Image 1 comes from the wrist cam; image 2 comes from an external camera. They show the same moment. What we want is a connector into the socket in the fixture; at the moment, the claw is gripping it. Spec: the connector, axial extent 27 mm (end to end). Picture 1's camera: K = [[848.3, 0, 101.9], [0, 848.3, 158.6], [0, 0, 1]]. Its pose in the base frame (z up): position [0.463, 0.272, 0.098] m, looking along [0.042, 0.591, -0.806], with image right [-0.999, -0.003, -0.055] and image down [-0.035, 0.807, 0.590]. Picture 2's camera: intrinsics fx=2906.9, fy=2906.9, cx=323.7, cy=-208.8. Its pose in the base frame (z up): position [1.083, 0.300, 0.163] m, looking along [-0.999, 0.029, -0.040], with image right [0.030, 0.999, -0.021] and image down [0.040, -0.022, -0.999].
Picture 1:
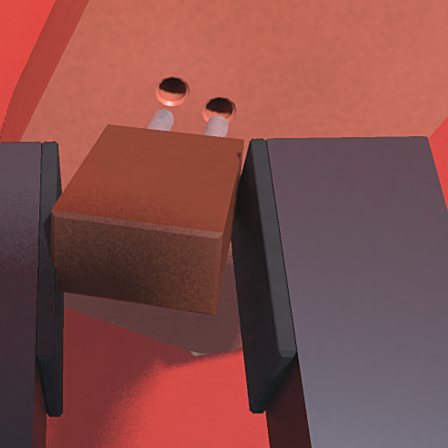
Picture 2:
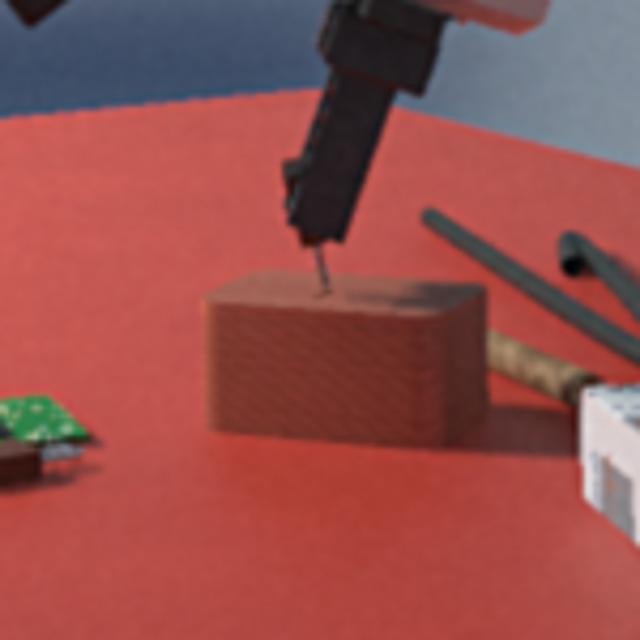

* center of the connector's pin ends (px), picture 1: (190, 122)
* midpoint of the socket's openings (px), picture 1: (195, 101)
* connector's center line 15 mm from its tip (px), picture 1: (163, 188)
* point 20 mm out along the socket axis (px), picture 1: (204, 240)
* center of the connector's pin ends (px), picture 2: (325, 280)
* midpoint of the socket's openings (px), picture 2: (323, 294)
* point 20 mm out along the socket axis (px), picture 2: (322, 203)
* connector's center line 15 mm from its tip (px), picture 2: (308, 217)
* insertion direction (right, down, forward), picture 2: [0.02, 1.00, 0.04]
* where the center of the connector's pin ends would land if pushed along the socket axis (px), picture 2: (325, 295)
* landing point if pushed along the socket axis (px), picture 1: (189, 103)
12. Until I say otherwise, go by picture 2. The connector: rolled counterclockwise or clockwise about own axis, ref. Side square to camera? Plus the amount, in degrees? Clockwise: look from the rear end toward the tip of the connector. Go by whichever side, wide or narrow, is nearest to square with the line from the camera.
Hard to tell from this view: somewhere between 47° clockwise and 14° counterclockwise. I'd look again from closer, or from another side.
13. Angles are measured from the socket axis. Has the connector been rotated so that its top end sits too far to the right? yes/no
no
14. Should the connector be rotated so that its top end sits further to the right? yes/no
yes
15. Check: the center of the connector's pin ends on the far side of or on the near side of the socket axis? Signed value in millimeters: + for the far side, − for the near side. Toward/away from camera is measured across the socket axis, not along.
-0.6
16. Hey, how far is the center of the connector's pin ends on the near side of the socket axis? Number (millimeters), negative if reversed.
0.6
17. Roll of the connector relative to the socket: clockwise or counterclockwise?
counterclockwise
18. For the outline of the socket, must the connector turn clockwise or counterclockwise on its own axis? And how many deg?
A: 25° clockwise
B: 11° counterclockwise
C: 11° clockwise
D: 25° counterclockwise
A
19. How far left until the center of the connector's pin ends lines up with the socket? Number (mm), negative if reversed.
0.3
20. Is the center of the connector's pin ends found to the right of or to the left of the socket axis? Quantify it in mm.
0.3 mm right
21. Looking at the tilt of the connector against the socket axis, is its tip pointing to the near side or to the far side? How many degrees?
11° to the far side
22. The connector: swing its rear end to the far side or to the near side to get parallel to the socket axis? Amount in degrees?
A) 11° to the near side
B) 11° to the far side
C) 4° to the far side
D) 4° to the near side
B
